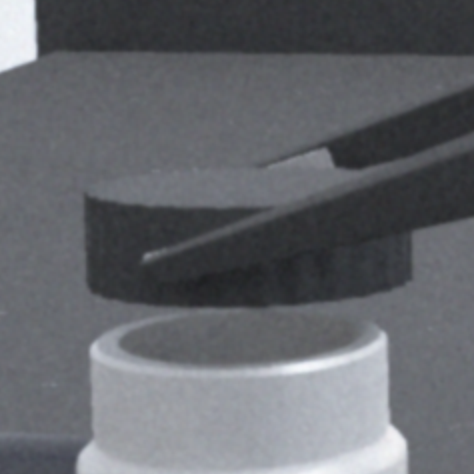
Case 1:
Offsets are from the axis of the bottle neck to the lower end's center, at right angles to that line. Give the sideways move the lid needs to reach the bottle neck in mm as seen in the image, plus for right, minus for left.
-2 mm
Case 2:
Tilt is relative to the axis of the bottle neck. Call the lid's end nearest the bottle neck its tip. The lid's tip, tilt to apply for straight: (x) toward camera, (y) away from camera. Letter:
y
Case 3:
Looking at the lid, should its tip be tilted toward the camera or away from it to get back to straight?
away
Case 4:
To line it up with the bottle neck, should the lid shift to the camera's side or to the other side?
the camera's side
